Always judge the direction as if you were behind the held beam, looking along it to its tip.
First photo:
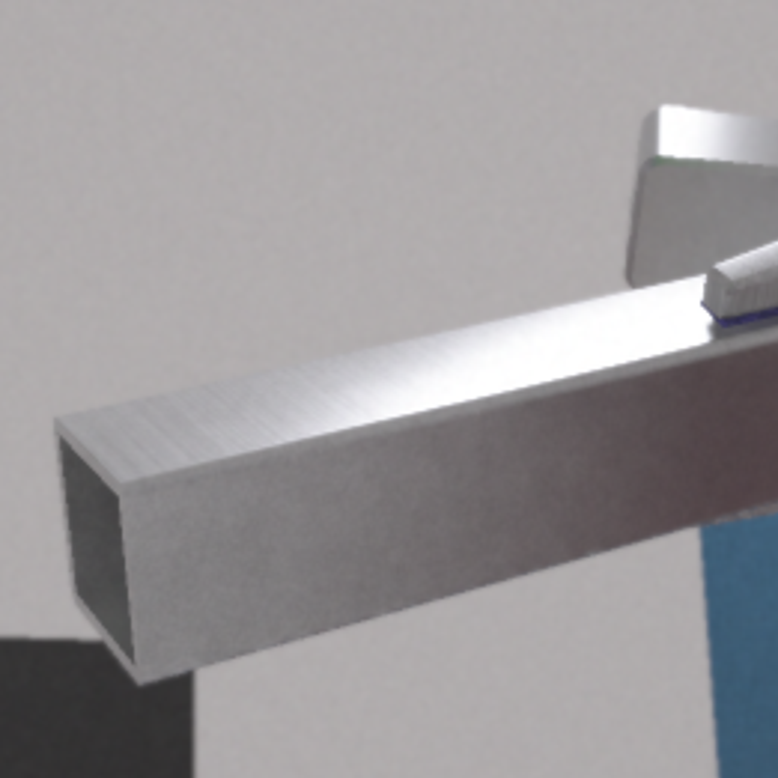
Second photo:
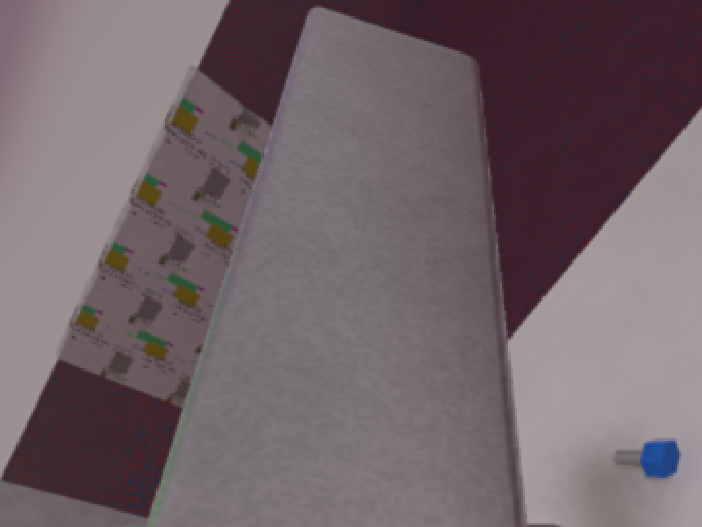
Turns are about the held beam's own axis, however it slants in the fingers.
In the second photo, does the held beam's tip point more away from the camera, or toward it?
away

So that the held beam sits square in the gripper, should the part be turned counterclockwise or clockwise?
counterclockwise
